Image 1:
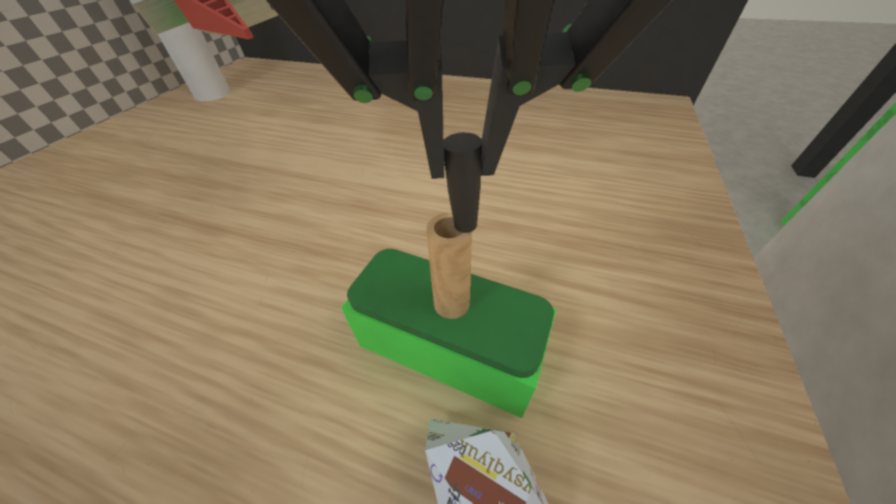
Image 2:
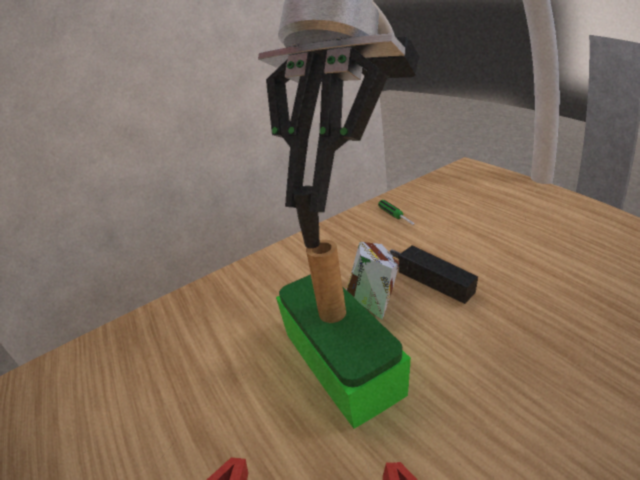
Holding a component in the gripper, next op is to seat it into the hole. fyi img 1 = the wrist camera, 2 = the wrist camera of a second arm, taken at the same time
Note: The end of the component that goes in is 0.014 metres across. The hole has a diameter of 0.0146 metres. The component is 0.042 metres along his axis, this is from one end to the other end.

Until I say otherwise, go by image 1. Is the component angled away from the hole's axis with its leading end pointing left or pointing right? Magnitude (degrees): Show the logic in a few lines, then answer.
Leading end at (465, 224)
30 mm back along its center line: (463, 169)
If it were straight, that would be at (466, 169)
The difference has a component of 3.4 px left
At about 2.5 px/mm, that's 3.4 / 2.5 = 1.4 mm
Its tail end leans asin(1.4 / 30) = 3° that way, so its leading end points right
=> right, 3°

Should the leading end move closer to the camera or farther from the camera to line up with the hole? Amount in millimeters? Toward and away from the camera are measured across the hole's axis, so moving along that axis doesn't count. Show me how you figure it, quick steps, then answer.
Image 1: leading end at (465, 224), hole at (449, 227)
Image 2: leading end at (312, 244), hole at (321, 247)
Let g be the gap along the axis, d the offset away from image 1's camera, and s the offset to the right in image 1
s ≈ 7.7 mm
In image 1 it looks 0.9 mm out along the axis: 0.73 g + 0.68 d - 0.02 s = 0.9
In image 2 it looks 3.7 mm out along the axis: 0.84 g - 0.39 d + 0.37 s = 3.7
Solving: g = 1.2 mm, d = 0.3 mm
=> closer, 0.3 mm

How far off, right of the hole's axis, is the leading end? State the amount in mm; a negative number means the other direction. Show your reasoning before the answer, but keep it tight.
Leading end at (465, 224), hole at (449, 227)
Gap along the axis ≈ 1.1 mm
Pushed straight in, it lands at (465, 226)
Its miss has a component of 16.5 px right
Scale that way ≈ 2.13 px/mm
Offset = 16.5 / 2.13 = 7.7 mm
=> 7.7
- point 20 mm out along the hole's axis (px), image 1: (448, 193)
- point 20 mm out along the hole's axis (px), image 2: (317, 223)
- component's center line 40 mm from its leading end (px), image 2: (305, 193)
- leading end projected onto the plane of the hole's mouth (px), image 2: (312, 245)

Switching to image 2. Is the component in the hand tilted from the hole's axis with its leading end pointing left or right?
left

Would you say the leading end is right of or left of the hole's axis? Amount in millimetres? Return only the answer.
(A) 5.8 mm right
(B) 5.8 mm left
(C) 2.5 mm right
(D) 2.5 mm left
B

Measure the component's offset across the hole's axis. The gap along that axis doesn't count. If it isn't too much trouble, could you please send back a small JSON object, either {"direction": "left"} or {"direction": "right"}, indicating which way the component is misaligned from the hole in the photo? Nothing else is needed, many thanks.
{"direction": "left"}
